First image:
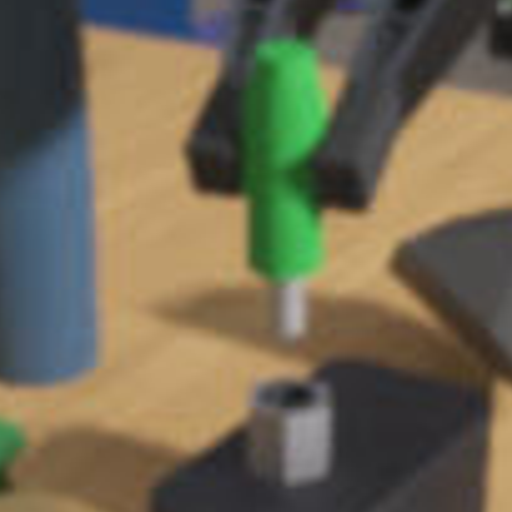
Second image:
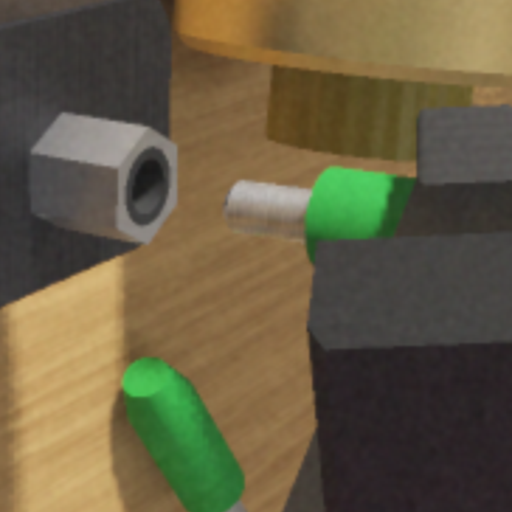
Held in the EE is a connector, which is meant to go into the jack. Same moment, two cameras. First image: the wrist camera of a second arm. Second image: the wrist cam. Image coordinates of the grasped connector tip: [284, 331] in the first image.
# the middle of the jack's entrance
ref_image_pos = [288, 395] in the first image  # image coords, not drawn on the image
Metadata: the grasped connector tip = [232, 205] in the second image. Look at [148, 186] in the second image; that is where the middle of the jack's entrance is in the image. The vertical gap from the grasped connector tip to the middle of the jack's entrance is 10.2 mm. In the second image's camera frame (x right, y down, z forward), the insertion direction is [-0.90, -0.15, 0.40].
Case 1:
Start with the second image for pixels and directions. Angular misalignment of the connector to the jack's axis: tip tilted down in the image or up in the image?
Down
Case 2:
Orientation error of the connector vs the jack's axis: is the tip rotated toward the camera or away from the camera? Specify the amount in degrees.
Toward, 1.7 deg
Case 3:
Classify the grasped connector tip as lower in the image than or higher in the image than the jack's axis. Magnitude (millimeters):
Lower, 0.4 mm
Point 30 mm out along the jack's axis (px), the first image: [288, 202]
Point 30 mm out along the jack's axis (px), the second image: [402, 232]
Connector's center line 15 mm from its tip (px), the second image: [363, 223]
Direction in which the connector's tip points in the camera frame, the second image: [-0.92, -0.11, 0.37]
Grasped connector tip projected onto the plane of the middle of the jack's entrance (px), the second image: [149, 190]
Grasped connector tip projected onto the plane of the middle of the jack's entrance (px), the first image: [284, 395]
